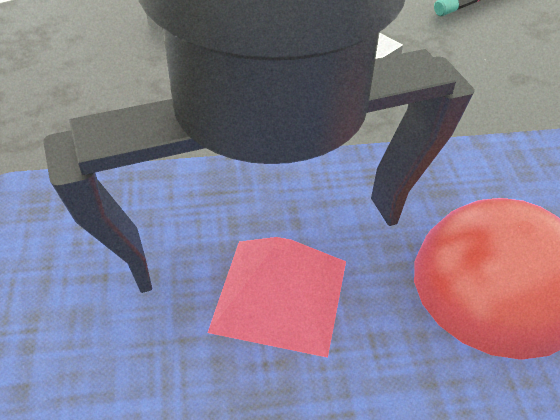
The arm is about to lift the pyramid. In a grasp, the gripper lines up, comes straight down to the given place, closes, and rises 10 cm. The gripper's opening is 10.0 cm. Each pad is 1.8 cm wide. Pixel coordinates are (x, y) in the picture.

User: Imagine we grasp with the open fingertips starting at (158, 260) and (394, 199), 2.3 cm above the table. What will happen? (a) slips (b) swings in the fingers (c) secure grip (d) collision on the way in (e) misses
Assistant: a
